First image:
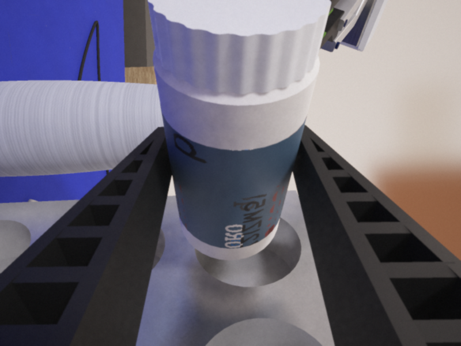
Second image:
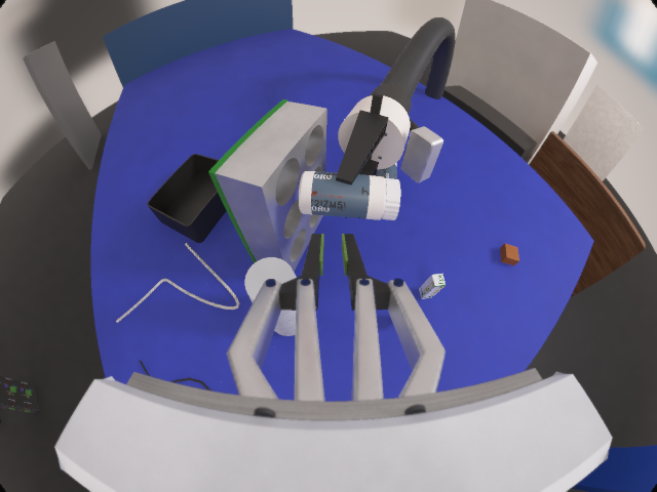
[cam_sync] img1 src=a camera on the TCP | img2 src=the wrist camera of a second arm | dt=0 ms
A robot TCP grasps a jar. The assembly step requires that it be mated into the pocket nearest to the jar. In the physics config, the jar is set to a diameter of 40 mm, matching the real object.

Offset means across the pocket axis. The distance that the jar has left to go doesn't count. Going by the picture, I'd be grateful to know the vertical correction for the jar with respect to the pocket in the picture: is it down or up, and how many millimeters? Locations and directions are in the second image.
Up, 5.3 mm

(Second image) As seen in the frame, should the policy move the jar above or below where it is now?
Above

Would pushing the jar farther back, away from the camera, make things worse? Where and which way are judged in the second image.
Yes

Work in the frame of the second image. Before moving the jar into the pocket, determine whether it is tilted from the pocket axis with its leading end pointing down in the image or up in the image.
Down

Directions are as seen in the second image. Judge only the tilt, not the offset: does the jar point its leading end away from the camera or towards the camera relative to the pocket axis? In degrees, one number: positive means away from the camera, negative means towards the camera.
-9.2

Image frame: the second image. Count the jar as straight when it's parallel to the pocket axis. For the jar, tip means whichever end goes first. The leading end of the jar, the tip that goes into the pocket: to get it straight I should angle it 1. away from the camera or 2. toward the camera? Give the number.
1
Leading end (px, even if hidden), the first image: [229, 217]
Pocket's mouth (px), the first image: [247, 242]
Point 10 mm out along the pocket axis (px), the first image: [247, 225]
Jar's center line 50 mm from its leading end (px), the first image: [233, 124]
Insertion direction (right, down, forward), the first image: [0.01, 0.84, 0.54]
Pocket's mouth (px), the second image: [288, 181]
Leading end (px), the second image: [302, 192]
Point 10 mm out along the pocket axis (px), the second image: [297, 184]
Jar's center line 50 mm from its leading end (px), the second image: [356, 196]
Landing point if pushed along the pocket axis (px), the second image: [288, 188]
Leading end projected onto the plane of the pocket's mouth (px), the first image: [229, 242]

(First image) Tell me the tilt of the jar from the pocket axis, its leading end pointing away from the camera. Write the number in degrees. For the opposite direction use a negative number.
16.3
